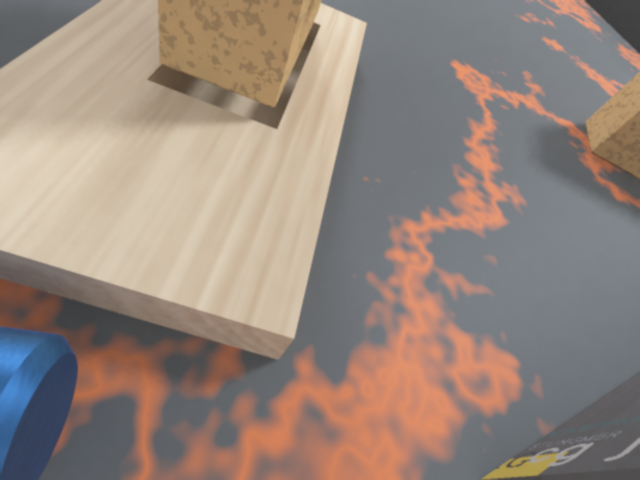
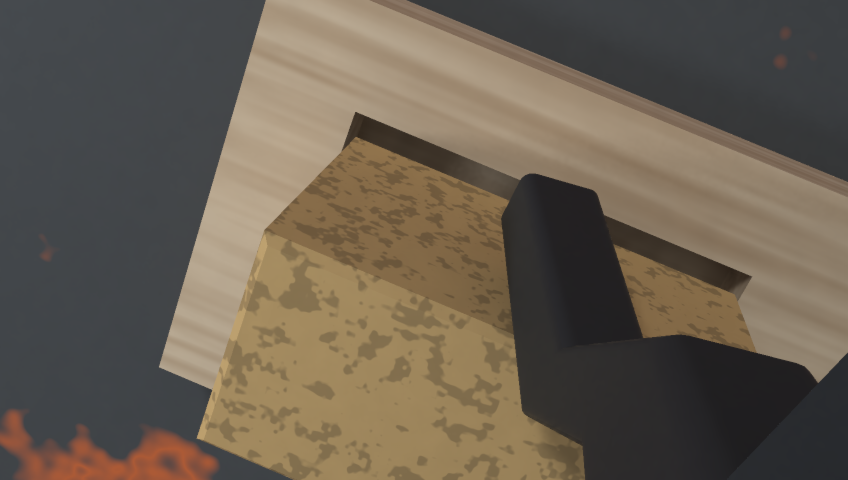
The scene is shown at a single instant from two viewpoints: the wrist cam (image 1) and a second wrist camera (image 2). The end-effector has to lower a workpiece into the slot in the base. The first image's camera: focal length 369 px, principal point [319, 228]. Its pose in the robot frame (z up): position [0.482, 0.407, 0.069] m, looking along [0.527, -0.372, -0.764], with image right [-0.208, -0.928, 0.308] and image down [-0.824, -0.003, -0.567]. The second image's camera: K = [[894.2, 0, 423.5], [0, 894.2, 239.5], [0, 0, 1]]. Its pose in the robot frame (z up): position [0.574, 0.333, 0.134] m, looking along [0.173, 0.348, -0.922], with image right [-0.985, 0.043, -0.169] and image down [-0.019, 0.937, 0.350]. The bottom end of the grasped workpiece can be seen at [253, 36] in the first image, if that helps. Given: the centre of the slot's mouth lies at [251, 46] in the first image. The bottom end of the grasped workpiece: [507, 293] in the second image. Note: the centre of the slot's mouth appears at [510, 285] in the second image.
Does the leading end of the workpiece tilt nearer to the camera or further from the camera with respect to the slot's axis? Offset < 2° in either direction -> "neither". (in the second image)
neither
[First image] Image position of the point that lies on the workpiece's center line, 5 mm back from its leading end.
[256, 18]
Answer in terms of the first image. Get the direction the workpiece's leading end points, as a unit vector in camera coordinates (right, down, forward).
[-0.31, 0.57, 0.76]
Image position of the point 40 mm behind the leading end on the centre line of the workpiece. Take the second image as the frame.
[476, 448]
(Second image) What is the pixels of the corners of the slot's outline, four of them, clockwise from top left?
[355, 111], [752, 276], [653, 445], [291, 293]
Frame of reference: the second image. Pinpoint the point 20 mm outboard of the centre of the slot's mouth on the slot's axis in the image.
[498, 347]
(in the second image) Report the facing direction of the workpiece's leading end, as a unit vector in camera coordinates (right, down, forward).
[0.17, -0.35, 0.92]
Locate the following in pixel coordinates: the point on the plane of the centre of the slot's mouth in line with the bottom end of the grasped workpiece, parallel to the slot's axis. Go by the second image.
[509, 285]
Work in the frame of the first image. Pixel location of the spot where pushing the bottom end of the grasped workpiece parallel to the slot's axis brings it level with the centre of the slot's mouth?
[251, 46]
